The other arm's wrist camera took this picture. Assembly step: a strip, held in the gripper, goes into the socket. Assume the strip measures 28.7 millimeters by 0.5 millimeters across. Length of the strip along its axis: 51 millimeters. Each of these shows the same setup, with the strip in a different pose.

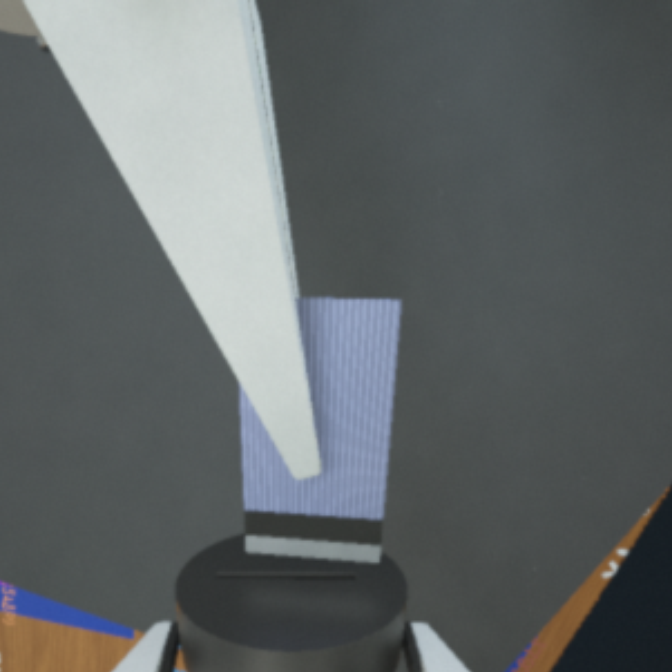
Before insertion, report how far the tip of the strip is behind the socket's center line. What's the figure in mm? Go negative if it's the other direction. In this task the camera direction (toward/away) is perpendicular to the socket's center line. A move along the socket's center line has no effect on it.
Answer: 0

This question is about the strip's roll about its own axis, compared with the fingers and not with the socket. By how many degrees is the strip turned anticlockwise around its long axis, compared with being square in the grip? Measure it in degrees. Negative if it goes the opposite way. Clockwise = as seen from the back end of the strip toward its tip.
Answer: -7

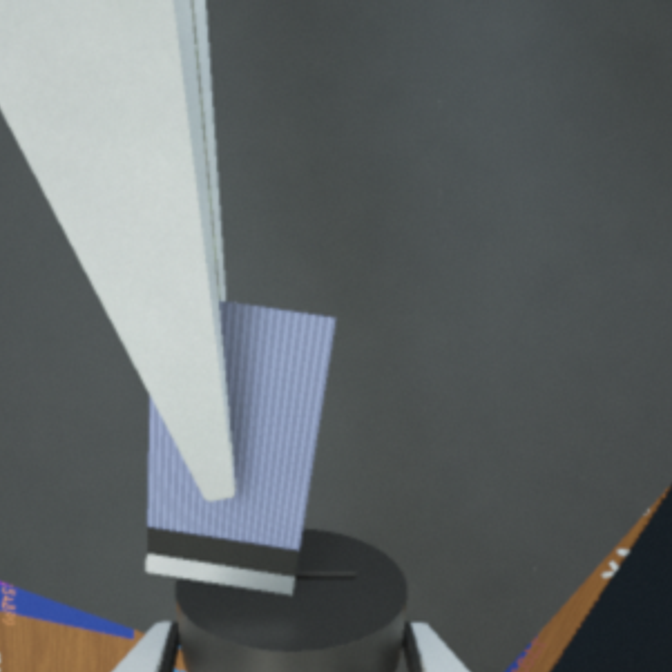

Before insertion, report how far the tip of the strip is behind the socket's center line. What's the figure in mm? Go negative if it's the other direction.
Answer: -11

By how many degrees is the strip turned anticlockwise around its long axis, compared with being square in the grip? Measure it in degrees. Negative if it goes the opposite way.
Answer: -7

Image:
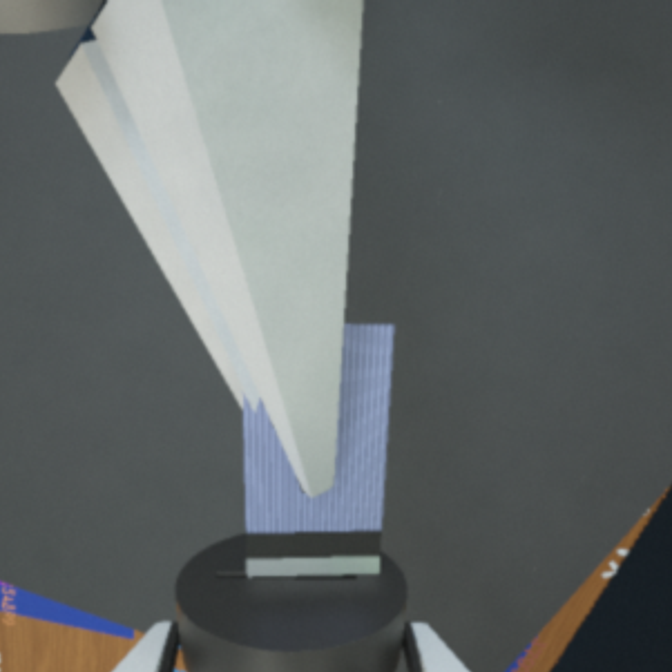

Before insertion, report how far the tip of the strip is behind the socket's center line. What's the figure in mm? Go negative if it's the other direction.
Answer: 0

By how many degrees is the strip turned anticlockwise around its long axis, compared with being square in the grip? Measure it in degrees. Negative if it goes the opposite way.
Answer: -23

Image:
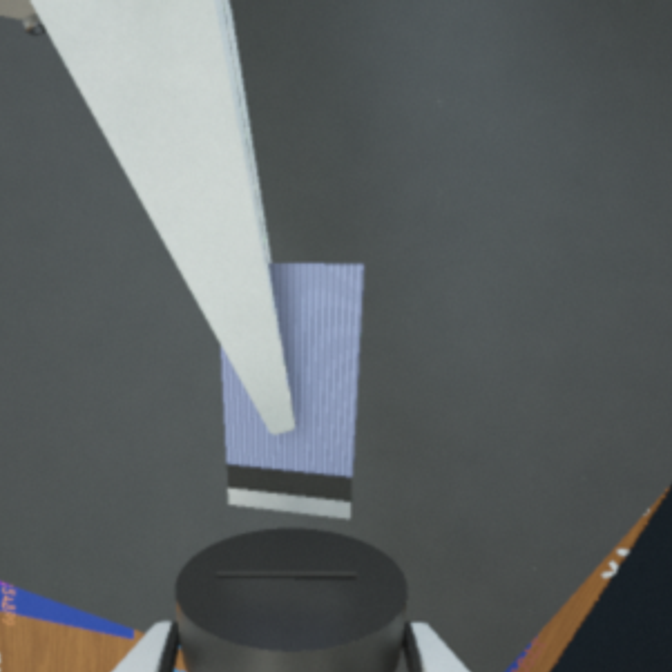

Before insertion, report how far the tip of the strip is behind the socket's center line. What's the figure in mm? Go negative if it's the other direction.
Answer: 12

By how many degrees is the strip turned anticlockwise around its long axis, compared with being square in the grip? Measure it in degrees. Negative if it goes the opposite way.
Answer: -16

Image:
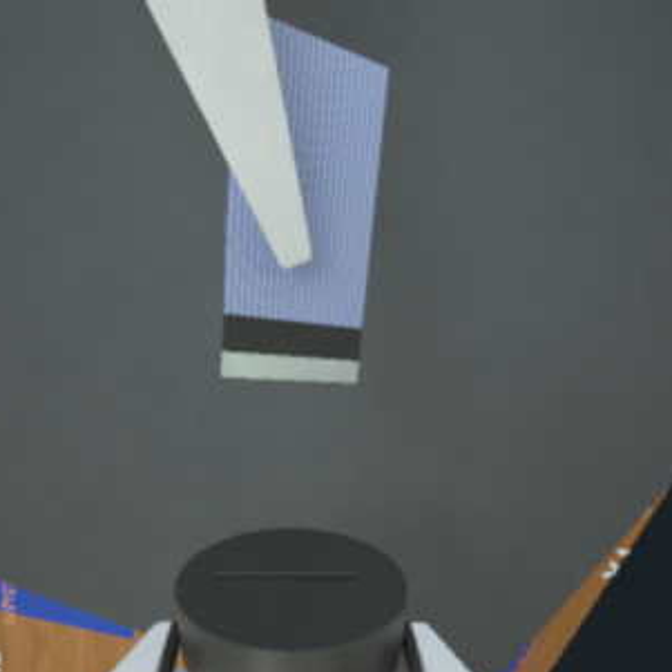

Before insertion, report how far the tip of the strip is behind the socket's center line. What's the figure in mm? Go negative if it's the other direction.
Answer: -2

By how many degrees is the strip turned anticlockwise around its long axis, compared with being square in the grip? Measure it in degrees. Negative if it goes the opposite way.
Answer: 31

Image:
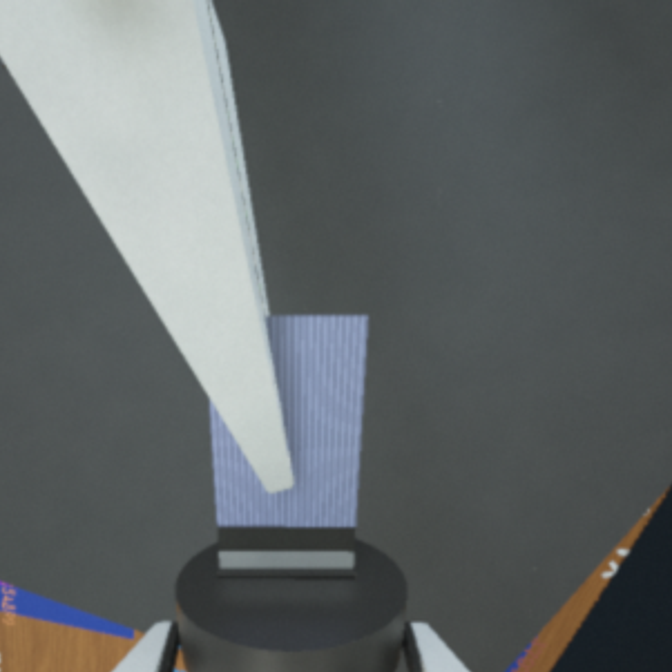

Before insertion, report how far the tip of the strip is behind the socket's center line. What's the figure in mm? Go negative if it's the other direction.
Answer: 0

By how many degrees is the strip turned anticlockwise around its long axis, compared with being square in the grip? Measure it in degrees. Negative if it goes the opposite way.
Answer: 0

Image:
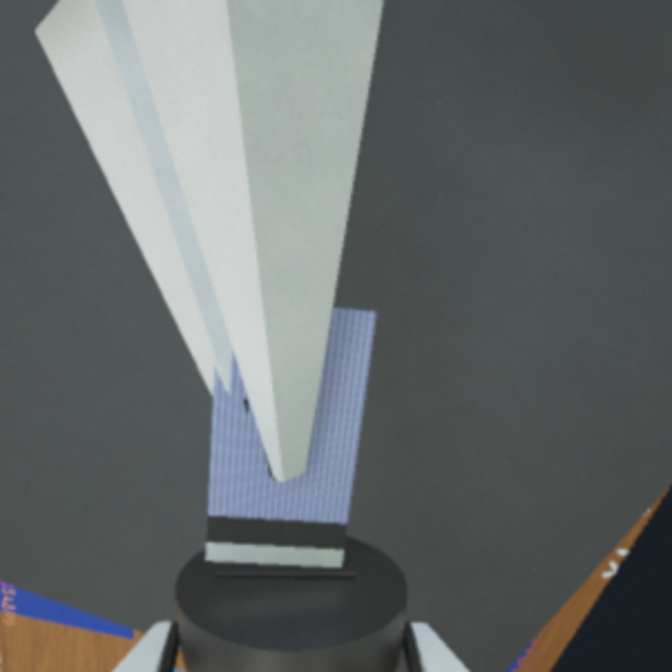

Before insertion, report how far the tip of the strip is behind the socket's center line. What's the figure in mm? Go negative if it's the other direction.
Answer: -2

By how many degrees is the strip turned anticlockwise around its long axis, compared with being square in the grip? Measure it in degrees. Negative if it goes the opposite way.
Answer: -30

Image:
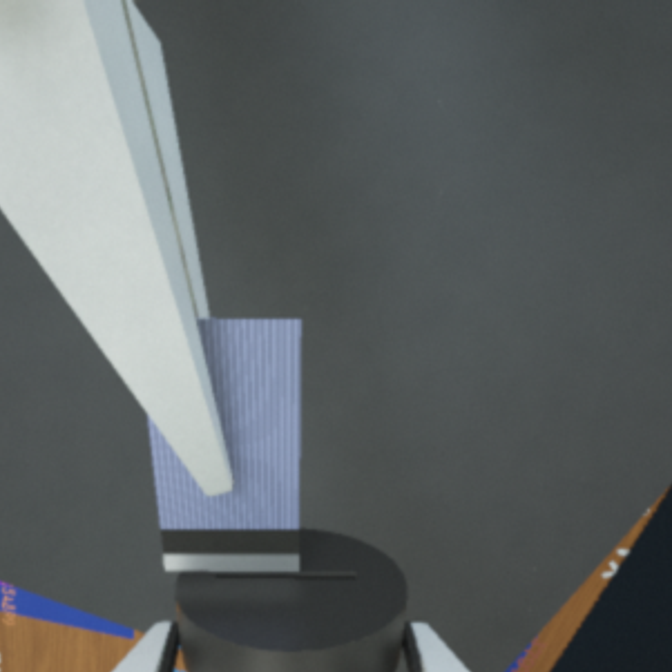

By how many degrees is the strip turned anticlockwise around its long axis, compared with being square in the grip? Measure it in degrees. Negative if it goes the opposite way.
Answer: 0
